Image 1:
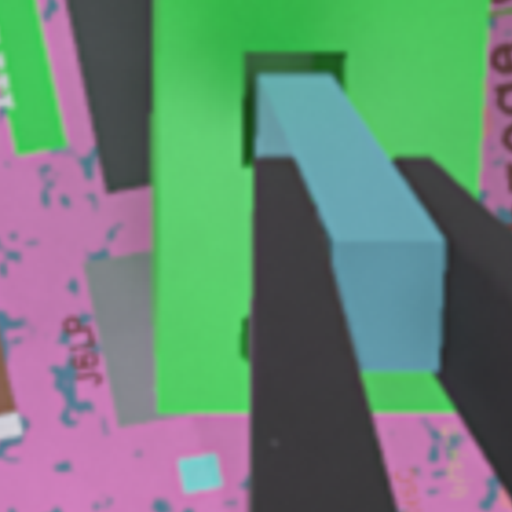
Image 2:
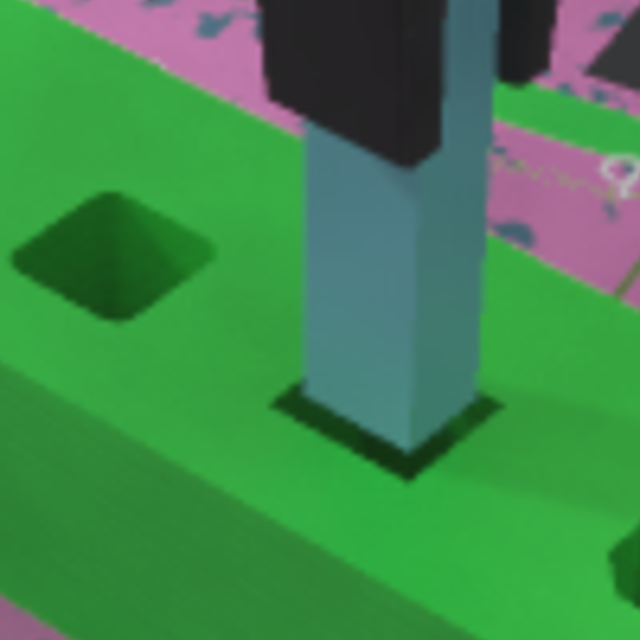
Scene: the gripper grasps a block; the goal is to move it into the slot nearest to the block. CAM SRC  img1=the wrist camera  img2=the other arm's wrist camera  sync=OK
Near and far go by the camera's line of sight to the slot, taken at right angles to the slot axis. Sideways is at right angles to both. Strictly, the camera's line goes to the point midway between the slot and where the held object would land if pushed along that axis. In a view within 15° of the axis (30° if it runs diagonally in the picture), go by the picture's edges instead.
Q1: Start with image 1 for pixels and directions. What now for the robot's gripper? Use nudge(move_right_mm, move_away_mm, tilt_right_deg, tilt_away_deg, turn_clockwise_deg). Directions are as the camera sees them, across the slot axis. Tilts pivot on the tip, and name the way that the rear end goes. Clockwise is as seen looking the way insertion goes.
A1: nudge(0.6, -0.5, 0, 0, 0)
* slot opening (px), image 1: (293,110)
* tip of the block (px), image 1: (293,118)
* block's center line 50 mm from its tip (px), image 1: (355,243)
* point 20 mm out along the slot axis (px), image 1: (313,151)
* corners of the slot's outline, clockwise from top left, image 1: (243,51), (346,51), (342,168), (240,168)
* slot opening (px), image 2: (386,404)
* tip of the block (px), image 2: (390,396)
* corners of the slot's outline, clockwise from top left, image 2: (267,404), (364,329), (505,404), (409,484)
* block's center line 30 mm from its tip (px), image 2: (396,172)
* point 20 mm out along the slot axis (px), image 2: (391,260)
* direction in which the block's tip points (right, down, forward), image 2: [-0.01, 0.67, 0.75]
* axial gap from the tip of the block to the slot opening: 0.0018 m
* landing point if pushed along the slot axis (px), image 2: (389,408)
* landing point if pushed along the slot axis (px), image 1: (291,114)
